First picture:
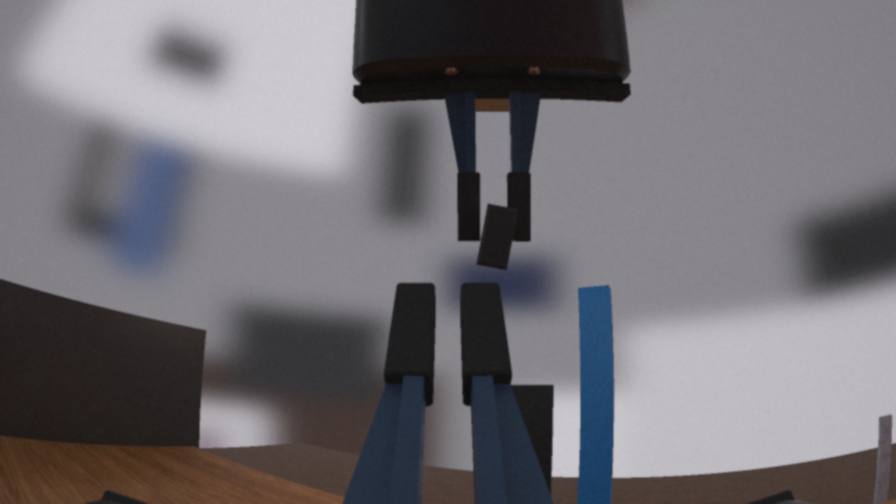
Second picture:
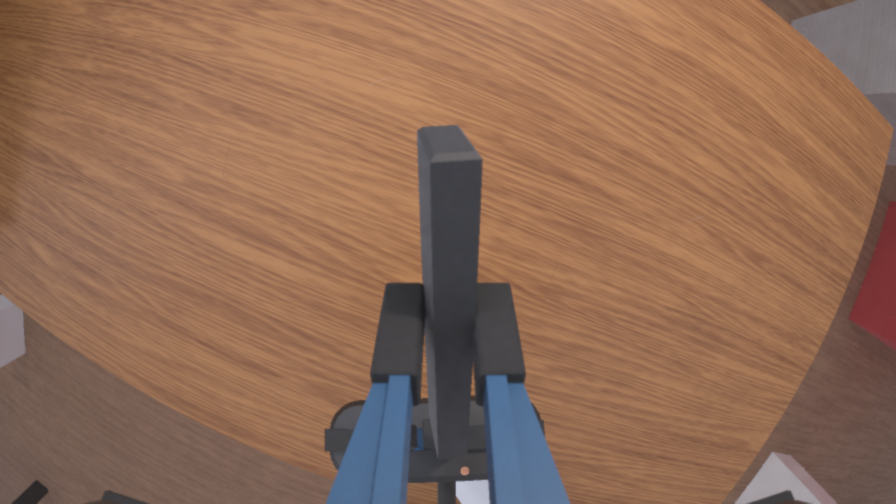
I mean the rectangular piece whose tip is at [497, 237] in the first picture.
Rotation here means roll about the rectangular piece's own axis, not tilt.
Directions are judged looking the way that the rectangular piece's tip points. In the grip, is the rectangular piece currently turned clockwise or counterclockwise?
counterclockwise

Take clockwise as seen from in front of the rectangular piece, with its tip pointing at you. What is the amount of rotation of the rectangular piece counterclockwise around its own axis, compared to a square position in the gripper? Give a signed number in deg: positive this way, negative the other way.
-11

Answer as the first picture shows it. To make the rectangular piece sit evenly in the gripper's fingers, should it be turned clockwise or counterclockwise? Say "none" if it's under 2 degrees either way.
counterclockwise

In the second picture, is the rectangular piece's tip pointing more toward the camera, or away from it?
away

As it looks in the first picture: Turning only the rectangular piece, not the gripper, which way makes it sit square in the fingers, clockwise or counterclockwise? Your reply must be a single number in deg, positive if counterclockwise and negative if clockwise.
11
